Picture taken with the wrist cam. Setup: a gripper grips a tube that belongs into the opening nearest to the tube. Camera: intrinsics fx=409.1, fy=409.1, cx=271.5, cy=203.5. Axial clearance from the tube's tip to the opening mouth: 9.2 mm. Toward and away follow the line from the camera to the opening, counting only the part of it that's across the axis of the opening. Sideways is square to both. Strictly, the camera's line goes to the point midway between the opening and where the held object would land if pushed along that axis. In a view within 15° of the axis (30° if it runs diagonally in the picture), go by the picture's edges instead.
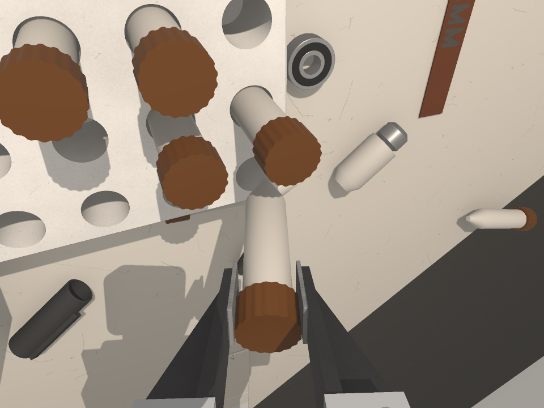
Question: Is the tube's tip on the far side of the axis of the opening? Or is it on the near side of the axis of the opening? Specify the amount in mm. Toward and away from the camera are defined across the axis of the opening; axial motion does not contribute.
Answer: near side, 0.2 mm
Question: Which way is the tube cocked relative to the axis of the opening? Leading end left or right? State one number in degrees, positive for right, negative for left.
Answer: 18
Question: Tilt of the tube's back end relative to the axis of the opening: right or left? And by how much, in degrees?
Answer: left, 18°
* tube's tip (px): (264, 182)
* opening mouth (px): (255, 174)
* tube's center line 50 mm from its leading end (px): (266, 261)
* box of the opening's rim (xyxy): [235, 156, 274, 190]
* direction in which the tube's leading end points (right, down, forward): [-0.03, -0.64, 0.76]
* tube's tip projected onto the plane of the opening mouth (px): (258, 171)
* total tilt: 20°
